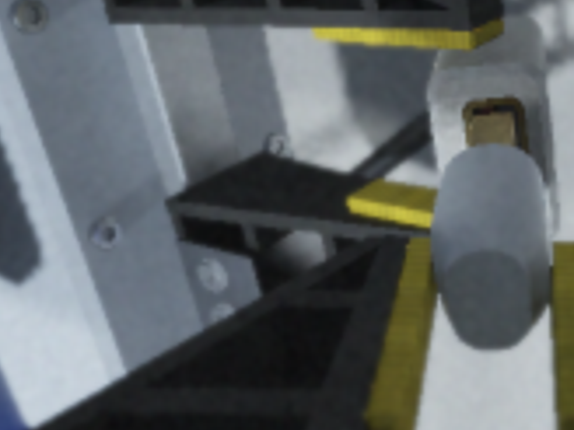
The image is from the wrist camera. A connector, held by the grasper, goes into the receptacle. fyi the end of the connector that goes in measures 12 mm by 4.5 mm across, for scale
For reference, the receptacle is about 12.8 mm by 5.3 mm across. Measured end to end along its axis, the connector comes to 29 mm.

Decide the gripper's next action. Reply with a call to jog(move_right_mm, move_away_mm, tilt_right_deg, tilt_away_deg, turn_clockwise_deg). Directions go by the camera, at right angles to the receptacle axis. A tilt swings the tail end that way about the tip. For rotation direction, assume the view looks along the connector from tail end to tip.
jog(0.0, 0.1, 0, 0, 0)

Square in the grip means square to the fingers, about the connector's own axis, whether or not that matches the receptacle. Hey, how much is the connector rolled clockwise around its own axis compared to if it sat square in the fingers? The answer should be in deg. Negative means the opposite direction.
-7
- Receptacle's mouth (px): (499, 158)
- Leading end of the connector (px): (498, 163)
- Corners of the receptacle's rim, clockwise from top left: (469, 107), (516, 103), (527, 205), (483, 209)
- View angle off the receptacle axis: 23°
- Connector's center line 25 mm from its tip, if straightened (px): (491, 275)
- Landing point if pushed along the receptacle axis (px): (499, 157)
